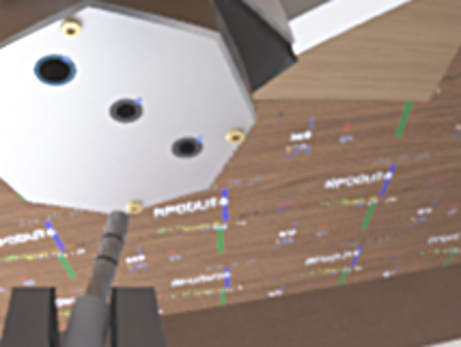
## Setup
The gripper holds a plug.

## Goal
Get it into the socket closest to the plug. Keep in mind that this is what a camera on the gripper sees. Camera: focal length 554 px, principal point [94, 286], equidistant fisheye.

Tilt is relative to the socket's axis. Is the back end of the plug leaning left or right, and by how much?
Left, 15°
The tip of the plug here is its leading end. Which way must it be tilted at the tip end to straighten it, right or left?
left
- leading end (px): [120, 214]
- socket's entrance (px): [126, 111]
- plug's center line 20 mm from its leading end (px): [103, 273]
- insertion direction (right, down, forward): [0.00, -0.88, 0.48]
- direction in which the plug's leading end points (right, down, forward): [0.25, -0.85, 0.47]
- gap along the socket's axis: 41.6 mm
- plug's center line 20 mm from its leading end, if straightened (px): [122, 275]
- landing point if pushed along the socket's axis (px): [117, 113]
